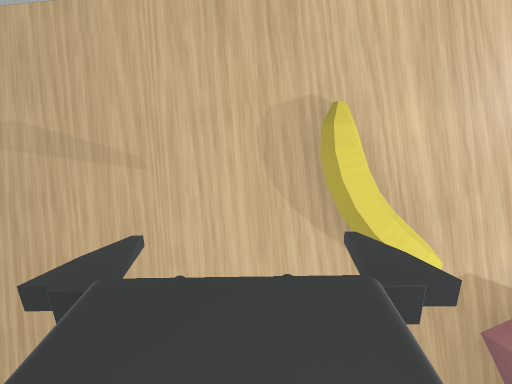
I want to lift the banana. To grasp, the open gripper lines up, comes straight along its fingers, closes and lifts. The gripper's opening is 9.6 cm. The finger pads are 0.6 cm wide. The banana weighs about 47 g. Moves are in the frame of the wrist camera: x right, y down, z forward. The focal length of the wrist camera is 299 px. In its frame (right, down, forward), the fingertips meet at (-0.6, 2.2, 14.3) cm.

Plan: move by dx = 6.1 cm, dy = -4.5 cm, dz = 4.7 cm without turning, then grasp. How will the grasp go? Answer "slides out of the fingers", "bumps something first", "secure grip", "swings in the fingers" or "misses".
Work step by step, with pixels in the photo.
Open fingertips: (267, 157) and (419, 154)
Their height above the table: 0.9 cm
Way in: clear.
The fingers overlap it by 1.7 cm from their tips.
Width at the pads: 2.8 cm
Once gripped, the pads press on it about 10° from head-on.
Weight: about 47 g
Center of mass: (367, 198)
The pads can hold that.
Answer: secure grip

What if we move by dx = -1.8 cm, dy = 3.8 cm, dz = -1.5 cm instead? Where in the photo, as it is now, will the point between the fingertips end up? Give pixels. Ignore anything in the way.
(198, 334)

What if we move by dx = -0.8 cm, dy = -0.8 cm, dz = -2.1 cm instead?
(222, 227)

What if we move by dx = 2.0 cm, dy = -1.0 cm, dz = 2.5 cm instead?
(280, 213)

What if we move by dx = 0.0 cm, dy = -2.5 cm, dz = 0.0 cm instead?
(243, 185)

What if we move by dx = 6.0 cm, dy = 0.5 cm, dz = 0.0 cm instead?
(367, 249)

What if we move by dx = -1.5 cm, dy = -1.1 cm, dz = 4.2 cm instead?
(222, 210)

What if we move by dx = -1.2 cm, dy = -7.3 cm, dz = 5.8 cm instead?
(228, 116)

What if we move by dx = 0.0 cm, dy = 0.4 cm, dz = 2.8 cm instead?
(245, 238)
